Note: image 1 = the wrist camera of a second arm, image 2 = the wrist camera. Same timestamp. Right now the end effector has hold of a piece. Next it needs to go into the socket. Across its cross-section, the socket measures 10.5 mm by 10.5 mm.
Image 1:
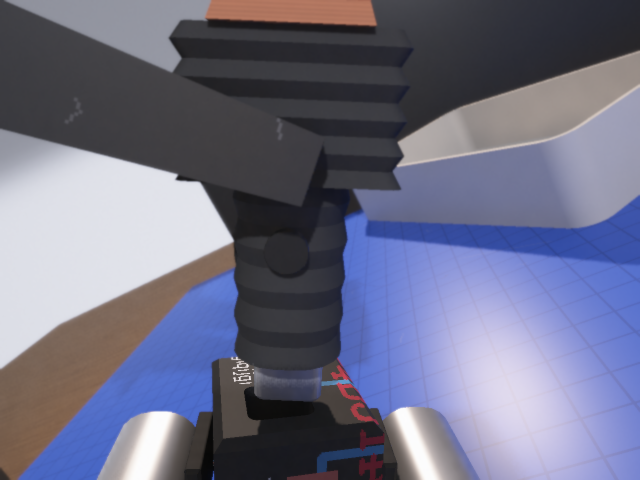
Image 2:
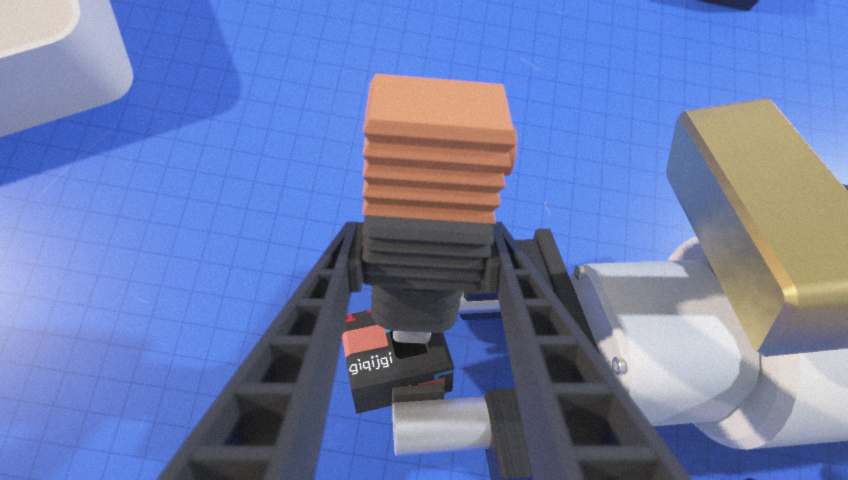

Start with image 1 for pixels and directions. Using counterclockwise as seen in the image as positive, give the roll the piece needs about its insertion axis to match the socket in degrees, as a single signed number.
14
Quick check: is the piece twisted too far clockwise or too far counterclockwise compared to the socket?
clockwise
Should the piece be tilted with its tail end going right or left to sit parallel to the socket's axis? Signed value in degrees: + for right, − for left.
-1
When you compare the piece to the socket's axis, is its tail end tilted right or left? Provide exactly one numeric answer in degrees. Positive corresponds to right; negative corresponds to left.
1
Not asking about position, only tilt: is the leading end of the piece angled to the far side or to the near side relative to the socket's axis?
far side
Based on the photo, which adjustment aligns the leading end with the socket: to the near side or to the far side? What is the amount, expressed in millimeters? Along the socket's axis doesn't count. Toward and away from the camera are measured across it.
0.7 mm to the far side
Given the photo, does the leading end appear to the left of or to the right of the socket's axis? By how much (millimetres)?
1.8 mm right
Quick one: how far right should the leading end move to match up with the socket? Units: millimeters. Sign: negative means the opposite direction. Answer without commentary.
-1.8
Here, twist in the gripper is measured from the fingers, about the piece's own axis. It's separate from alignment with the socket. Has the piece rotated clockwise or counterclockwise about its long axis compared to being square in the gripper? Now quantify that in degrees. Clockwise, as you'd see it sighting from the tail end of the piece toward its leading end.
0°
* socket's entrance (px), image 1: (278,400)
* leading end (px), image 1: (289,382)
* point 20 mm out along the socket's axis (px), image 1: (279,281)
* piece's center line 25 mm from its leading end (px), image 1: (293,232)
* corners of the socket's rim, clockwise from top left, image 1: (243,387), (303,381), (316,414), (248,421)
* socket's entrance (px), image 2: (410,340)
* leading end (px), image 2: (411,328)
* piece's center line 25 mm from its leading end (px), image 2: (419,270)
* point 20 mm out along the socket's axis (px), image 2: (408,298)
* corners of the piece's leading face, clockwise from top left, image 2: (395,313), (428,315), (428,343), (394,341)
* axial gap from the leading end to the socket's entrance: 3.5 mm
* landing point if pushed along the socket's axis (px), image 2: (412,335)
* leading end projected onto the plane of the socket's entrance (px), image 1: (289,401)
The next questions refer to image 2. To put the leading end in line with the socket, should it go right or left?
left
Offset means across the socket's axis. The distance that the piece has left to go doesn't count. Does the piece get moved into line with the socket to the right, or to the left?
left
